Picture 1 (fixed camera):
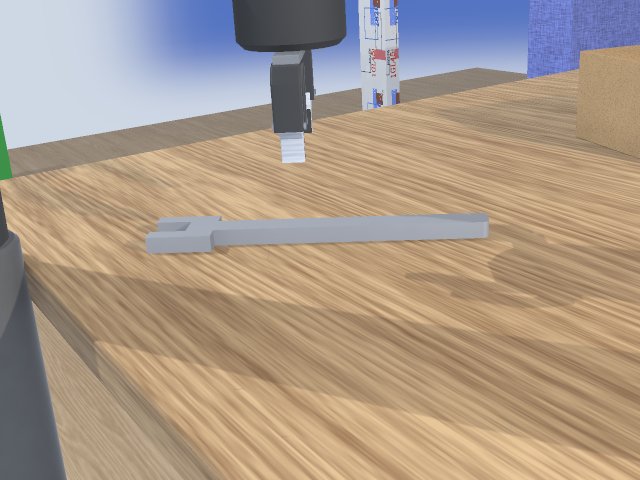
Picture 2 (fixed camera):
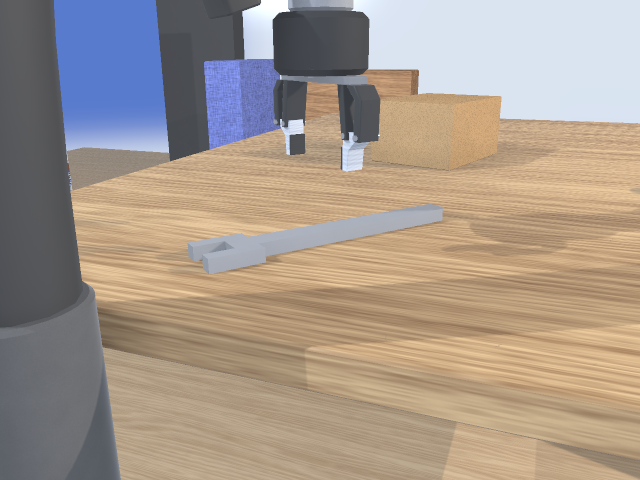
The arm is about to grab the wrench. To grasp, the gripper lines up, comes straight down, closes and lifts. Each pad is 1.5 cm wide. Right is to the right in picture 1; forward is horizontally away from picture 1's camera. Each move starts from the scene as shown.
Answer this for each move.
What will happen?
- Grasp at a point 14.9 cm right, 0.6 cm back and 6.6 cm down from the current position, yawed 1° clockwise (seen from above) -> The fingers miss it, and close on air.
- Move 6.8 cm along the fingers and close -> It's held firmly, and lifts cleanly.
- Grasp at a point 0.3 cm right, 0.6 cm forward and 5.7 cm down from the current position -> The fingers miss it, and close on air.
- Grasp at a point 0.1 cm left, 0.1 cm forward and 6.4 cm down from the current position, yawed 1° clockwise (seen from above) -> It's held firmly, and lifts cleanly.
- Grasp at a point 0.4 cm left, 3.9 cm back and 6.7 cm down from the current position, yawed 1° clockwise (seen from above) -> A finger hits the wrench on the way in.
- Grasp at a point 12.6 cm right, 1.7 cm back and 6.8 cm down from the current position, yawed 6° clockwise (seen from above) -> It swings in the fingers, since they grip too far from its center of mass.
